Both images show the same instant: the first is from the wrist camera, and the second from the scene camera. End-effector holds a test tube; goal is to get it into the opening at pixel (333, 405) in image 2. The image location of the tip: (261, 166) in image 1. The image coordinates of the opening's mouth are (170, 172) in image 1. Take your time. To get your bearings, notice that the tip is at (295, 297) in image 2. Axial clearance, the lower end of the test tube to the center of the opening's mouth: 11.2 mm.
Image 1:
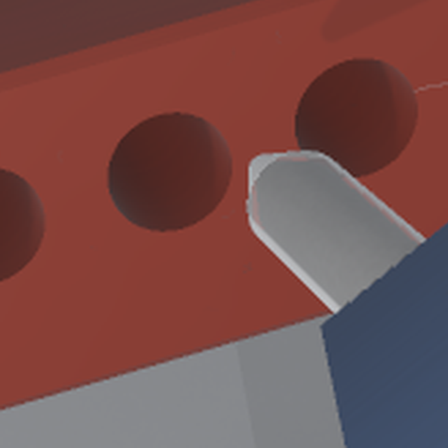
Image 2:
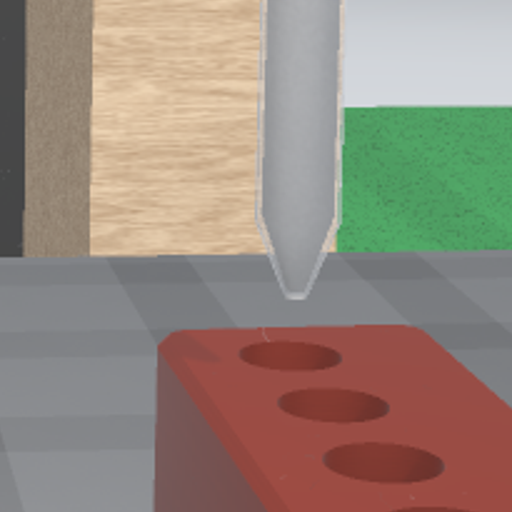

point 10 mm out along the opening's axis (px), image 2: (336, 322)
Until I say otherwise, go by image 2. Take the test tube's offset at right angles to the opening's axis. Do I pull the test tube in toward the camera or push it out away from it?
Pull it in toward the camera, 6 mm.
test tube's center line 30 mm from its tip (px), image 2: (302, 46)
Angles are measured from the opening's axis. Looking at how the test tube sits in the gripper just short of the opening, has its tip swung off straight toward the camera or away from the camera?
Its tip has swung 5° toward the camera.
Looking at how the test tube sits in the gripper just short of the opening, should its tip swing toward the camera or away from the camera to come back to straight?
Its tip should swing 5° away from the camera.
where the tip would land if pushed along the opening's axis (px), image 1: (228, 127)
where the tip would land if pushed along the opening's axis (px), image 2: (292, 388)
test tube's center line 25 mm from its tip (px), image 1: (370, 267)
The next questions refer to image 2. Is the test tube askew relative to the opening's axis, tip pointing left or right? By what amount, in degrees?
0°
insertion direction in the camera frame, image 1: [-0.13, -0.33, 0.93]
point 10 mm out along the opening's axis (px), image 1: (196, 209)
